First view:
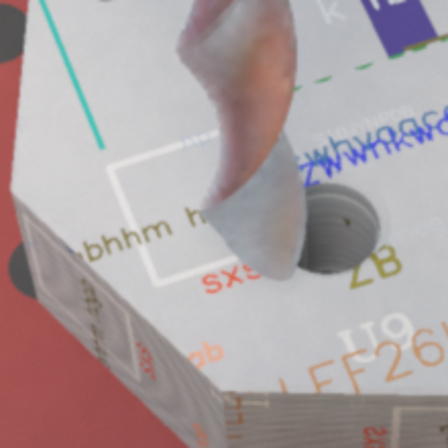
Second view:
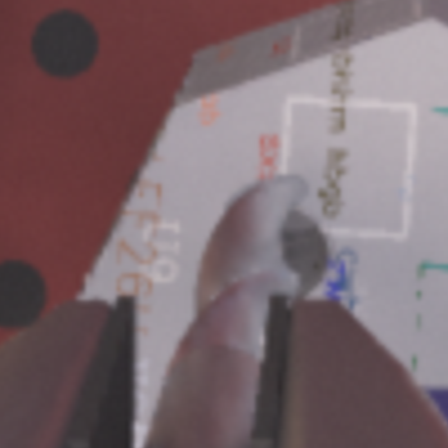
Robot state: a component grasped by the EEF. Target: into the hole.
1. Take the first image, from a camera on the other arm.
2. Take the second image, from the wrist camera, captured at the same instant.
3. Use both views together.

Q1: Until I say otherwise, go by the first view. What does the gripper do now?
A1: Shift the component 0.0057 m to the right and 0.0039 m away from the viewer. Then guide it straight in.
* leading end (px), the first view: (256, 245)
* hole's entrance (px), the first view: (326, 222)
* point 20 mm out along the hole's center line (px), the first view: (327, 77)
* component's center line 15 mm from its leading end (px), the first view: (245, 141)
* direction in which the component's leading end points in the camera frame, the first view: [0.02, 0.39, 0.92]
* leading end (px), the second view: (266, 198)
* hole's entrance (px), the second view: (282, 259)
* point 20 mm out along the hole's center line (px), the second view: (266, 364)
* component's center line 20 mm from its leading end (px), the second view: (246, 289)
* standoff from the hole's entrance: 0.0032 m
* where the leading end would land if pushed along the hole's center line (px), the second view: (268, 185)
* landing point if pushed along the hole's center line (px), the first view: (257, 265)

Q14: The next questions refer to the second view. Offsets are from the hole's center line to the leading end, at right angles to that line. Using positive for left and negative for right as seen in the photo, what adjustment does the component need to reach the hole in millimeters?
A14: -2.4 mm
